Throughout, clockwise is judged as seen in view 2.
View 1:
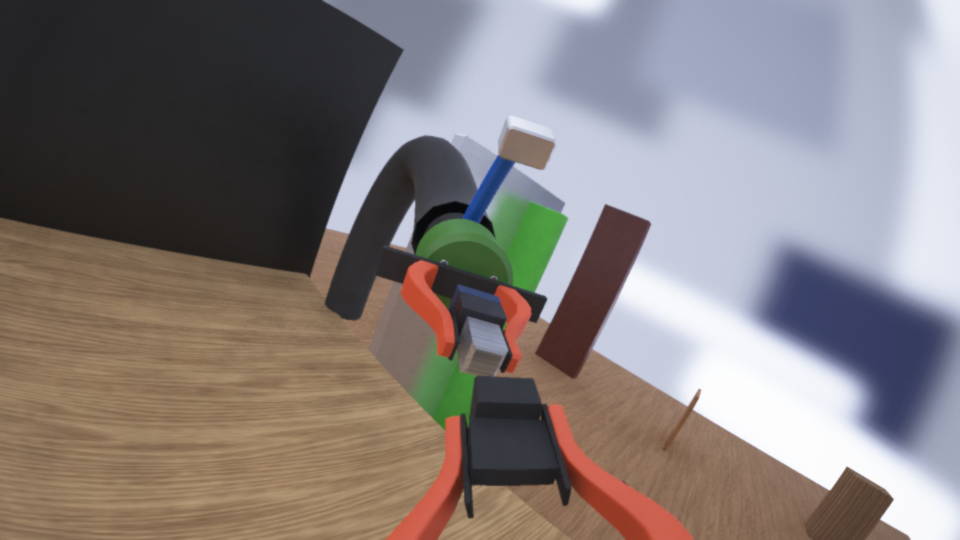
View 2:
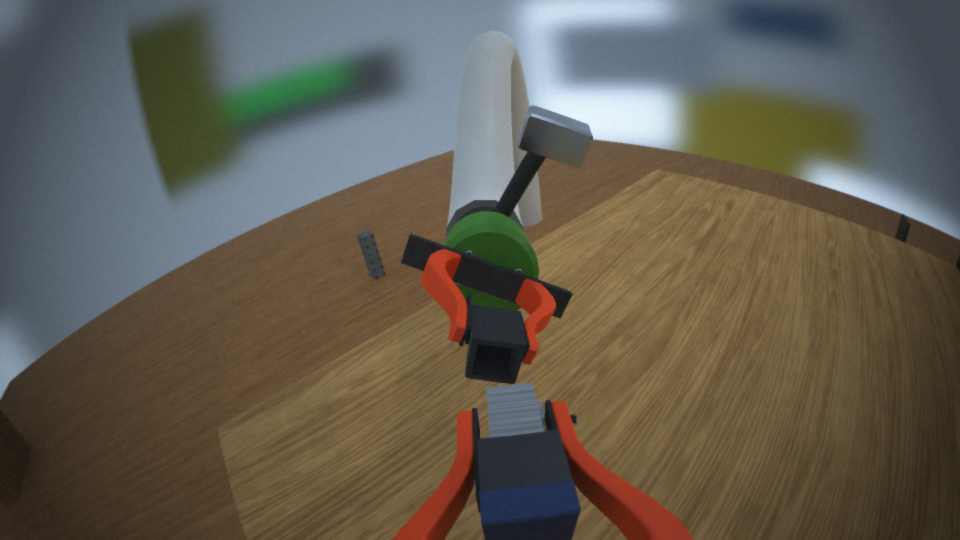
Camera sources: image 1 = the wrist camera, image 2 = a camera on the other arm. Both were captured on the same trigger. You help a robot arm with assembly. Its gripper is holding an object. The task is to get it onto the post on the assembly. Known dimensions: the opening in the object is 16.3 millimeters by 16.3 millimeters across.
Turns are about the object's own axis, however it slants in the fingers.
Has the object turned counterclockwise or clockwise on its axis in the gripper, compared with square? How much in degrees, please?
12° counterclockwise
